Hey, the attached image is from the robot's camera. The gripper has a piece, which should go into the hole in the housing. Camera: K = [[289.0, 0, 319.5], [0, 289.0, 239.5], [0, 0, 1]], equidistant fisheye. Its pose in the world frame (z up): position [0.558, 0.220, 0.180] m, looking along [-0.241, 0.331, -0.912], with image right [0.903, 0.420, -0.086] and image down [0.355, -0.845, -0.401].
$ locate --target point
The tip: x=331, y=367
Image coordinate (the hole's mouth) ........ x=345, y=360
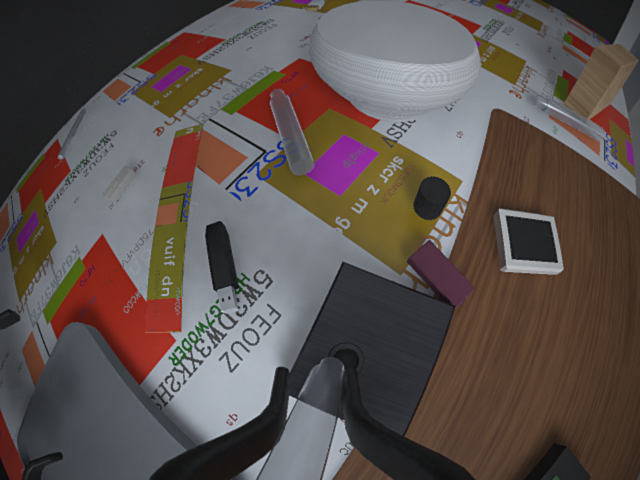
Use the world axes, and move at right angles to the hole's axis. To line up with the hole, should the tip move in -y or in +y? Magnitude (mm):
5.0 mm +y
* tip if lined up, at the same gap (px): x=345, y=360
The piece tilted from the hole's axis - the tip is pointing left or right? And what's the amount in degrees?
7 degrees right
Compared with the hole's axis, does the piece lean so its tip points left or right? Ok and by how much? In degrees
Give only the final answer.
7 degrees right
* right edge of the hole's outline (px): x=358, y=360
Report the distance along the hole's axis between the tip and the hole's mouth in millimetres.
Hard to tell when looking along the axis: about 0 to 10 mm. A side view would help.
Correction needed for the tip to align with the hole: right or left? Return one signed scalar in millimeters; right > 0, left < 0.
5.9
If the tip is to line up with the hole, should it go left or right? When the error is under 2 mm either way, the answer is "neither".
right
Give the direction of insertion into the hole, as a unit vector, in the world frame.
[0.00, 0.00, -1.00]
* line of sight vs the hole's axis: 0 degrees
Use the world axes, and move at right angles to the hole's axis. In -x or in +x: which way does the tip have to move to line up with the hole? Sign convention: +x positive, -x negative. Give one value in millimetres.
4.2
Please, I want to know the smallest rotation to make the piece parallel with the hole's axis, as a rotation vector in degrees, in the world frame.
[-27, -5, 0]
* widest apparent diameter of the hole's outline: 25 px
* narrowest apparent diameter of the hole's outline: 24 px
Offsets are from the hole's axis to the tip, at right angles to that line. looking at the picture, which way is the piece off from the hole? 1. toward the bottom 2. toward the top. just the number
1
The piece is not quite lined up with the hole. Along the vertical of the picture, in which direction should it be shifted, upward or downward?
Upward
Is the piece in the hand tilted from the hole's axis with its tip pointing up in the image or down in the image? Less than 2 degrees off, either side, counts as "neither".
up
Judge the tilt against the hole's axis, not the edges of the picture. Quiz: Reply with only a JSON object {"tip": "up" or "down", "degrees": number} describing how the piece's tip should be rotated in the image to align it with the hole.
{"tip": "down", "degrees": 27}
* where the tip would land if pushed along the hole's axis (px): x=332, y=366
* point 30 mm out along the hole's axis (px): x=346, y=360
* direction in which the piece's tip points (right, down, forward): [0.19, -0.06, 0.98]
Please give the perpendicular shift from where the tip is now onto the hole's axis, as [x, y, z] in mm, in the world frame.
[4.2, 5.0, 0.0]
